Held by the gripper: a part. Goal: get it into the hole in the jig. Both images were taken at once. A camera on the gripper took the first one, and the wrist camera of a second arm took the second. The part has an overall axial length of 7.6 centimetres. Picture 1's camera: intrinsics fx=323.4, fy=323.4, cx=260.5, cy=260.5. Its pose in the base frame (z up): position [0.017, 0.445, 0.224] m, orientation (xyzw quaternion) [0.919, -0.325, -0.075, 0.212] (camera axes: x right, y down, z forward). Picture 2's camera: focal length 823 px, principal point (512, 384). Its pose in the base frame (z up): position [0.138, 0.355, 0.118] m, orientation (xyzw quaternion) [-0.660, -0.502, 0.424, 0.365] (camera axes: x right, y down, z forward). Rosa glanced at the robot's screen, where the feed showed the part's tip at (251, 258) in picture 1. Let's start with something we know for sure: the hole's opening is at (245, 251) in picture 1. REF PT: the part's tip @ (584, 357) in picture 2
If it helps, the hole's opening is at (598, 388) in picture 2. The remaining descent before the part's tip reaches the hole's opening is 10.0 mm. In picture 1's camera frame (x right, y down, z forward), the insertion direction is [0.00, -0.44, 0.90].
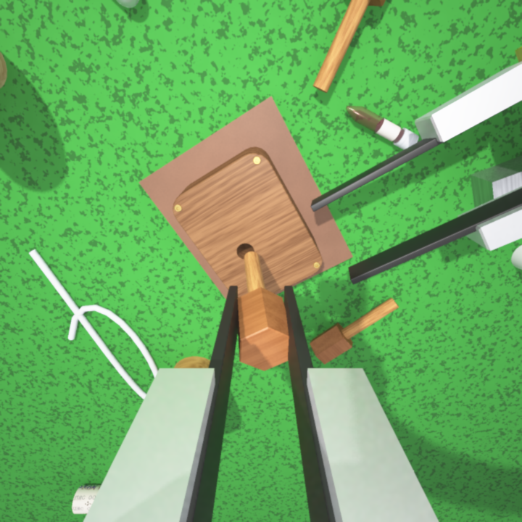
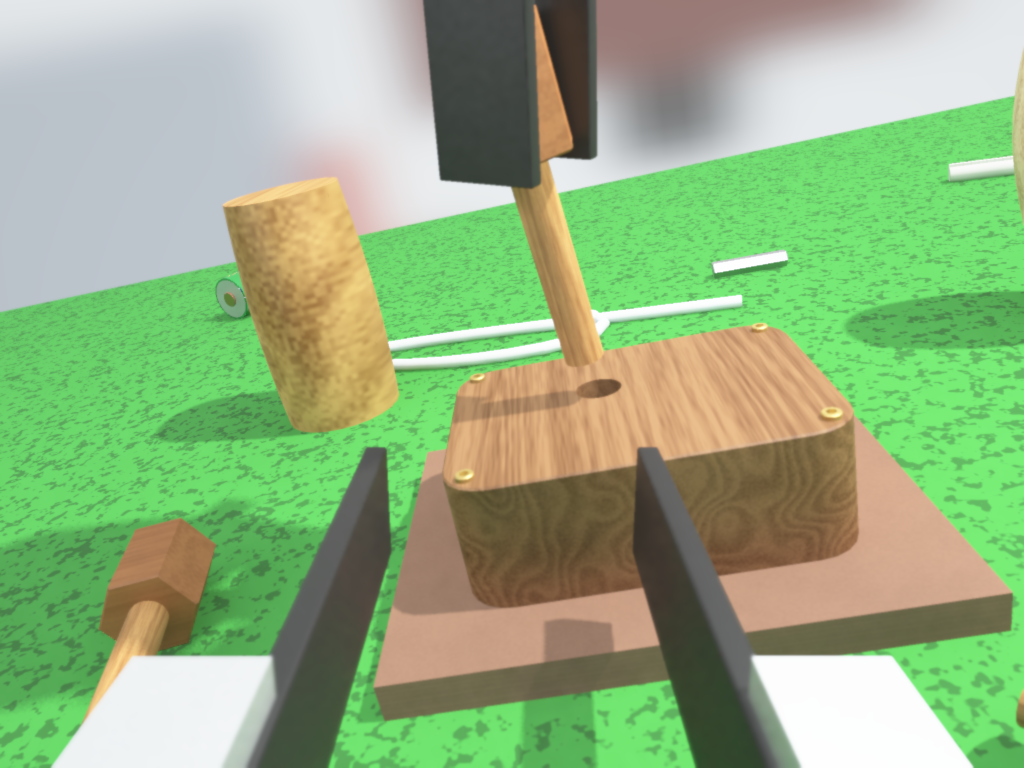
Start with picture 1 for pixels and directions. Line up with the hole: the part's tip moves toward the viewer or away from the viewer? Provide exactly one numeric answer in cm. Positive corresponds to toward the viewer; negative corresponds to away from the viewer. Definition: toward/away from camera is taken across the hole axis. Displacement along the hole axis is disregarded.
0.0

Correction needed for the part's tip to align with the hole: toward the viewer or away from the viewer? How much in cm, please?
0.0 cm

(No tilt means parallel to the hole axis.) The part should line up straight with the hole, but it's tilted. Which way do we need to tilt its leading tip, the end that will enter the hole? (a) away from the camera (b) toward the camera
a

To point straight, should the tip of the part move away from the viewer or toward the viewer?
away

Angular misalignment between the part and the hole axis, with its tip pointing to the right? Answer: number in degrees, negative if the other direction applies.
-6
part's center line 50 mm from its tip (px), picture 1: (259, 310)
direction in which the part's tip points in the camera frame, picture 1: [-0.10, -0.49, 0.86]
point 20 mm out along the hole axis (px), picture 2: (585, 310)
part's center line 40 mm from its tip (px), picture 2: (535, 194)
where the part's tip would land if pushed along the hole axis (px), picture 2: (591, 395)
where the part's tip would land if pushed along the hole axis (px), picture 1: (252, 251)

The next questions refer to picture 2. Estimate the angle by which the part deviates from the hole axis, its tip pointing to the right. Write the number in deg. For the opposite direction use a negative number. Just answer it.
6

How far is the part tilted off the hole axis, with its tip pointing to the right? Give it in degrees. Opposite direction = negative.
6
